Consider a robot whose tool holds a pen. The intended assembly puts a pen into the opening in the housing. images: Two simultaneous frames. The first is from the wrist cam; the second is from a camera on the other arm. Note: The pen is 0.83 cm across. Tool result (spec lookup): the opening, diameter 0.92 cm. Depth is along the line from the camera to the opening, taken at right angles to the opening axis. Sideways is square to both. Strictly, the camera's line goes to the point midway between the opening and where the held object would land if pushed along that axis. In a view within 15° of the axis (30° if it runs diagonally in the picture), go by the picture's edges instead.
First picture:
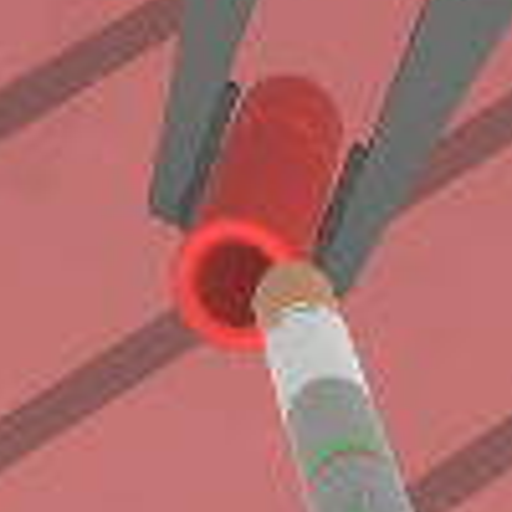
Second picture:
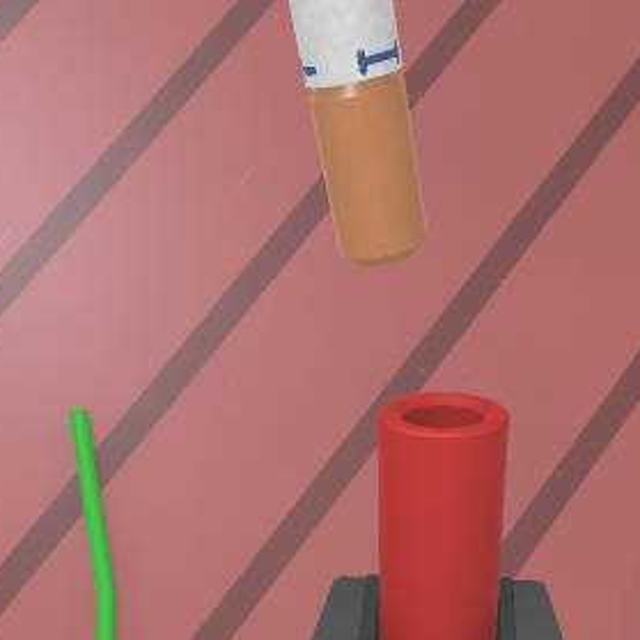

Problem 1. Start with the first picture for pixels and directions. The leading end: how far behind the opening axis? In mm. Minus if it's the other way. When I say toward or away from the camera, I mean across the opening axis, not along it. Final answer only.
-7
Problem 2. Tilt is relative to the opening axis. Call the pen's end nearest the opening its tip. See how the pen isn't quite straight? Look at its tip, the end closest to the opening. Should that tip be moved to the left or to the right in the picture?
Right
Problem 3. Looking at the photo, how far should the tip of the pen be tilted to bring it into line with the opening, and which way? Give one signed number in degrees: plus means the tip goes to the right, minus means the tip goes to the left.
10°
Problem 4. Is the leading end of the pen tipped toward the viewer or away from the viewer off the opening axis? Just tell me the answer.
Away
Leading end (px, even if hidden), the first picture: [292, 300]
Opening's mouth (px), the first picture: [235, 287]
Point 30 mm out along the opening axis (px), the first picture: [202, 383]
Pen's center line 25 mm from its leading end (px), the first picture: [318, 382]
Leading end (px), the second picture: [385, 255]
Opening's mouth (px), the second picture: [443, 411]
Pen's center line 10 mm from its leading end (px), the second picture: [365, 138]
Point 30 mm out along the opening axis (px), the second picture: [451, 95]
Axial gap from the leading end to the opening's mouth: 17 mm
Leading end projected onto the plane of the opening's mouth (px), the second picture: [386, 433]
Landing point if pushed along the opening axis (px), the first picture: [307, 248]
